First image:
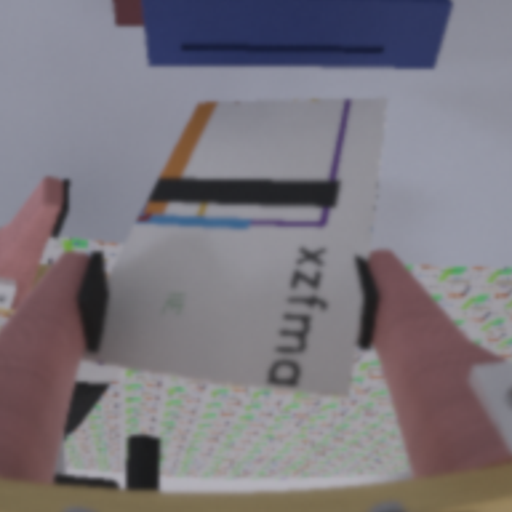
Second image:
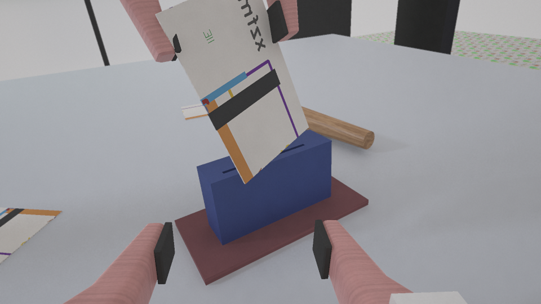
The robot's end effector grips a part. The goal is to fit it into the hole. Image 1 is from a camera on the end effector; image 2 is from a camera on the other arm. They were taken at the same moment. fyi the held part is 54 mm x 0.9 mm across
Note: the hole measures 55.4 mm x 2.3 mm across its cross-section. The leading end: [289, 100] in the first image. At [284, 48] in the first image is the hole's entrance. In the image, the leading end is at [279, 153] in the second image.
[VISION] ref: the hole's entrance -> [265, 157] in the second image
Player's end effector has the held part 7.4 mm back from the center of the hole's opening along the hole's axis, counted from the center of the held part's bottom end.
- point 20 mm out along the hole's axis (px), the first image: [289, 98]
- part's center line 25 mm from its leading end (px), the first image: [270, 159]
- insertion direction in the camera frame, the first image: [-0.06, -0.71, 0.70]
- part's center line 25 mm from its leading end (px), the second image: [262, 114]
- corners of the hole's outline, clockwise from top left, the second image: [222, 171], [302, 143], [305, 145], [223, 173]
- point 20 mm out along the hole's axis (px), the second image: [262, 126]
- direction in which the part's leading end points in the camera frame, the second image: [0.36, 0.81, 0.47]
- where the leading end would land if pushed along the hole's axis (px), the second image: [279, 165]
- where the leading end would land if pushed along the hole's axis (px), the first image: [287, 83]
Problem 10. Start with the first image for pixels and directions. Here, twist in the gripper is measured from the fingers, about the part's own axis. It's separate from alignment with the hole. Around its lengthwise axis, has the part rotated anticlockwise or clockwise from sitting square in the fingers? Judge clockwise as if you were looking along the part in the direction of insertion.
anticlockwise
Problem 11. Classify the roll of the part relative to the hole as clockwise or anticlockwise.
anticlockwise
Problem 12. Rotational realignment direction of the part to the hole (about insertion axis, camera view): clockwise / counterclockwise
clockwise
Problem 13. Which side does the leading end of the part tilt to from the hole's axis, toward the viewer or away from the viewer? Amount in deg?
9° away
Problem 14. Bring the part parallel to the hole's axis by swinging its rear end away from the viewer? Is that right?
yes
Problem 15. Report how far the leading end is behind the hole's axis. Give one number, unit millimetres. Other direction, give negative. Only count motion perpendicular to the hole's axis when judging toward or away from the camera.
+13
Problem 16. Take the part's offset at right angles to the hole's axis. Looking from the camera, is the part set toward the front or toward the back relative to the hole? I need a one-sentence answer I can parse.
It is set toward the back.
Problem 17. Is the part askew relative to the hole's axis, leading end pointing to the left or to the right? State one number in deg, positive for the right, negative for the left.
+14
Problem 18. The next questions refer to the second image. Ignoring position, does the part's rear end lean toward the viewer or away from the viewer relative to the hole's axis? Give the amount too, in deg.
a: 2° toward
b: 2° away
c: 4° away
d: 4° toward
a
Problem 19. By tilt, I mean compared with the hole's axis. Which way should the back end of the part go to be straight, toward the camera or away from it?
Away from the camera, by 2°.
